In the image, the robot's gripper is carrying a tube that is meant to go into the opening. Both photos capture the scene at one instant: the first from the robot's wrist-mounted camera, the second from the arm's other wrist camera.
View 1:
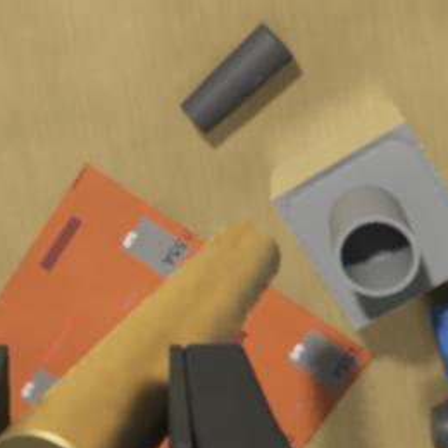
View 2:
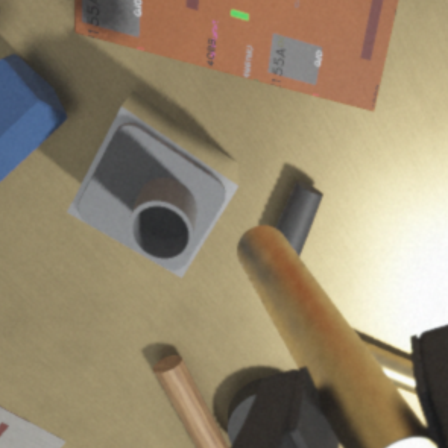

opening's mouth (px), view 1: (376,256)
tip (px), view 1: (245,256)
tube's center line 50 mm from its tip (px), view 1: (191,319)
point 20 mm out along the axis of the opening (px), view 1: (384,283)
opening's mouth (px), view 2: (161,232)
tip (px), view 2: (262,251)
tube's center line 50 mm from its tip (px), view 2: (304,315)
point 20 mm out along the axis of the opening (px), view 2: (156,252)
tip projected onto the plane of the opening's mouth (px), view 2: (259,221)
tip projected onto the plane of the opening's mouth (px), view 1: (249,218)

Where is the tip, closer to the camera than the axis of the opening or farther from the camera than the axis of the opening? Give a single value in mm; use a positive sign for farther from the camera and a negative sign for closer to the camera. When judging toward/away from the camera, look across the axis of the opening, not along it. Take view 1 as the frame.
-13.2

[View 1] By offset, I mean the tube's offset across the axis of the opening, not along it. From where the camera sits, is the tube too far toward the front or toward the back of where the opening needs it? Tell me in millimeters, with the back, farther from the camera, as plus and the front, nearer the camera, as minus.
-13.2 mm

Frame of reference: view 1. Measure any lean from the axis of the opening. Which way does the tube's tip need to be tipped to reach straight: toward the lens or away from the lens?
Toward the lens, by 6°.

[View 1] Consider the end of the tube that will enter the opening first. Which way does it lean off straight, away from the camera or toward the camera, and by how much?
Away from the camera, 6°
